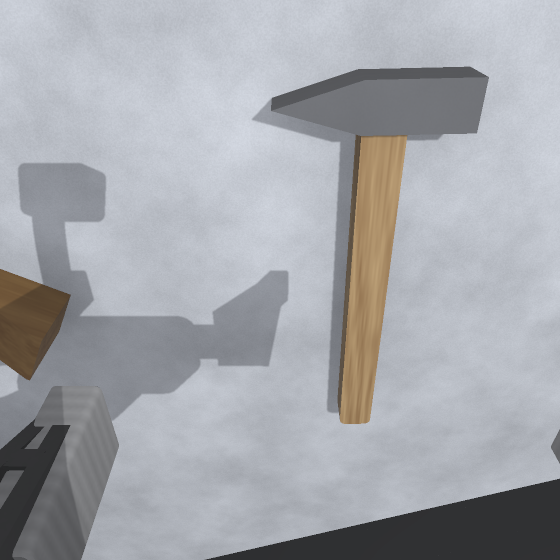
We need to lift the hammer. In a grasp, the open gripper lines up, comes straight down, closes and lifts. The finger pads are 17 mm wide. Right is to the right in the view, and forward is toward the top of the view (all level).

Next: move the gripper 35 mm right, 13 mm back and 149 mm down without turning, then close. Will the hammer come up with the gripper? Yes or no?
Yes

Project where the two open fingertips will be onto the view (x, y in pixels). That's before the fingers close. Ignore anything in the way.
(280, 190) and (475, 189)

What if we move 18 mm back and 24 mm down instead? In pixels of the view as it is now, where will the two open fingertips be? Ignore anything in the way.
(151, 389) and (497, 390)

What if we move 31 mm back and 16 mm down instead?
(151, 445) and (496, 446)
